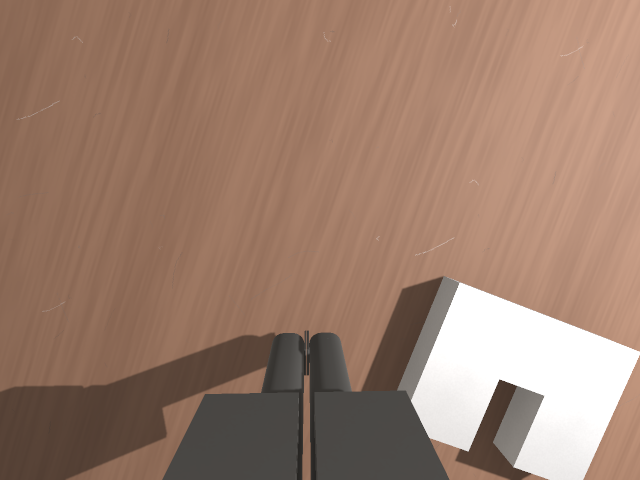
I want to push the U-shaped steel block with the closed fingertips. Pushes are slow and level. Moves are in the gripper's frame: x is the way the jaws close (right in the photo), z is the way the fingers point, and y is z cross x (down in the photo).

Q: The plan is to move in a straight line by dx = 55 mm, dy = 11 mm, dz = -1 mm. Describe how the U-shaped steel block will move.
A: It slides along with almost no turn.
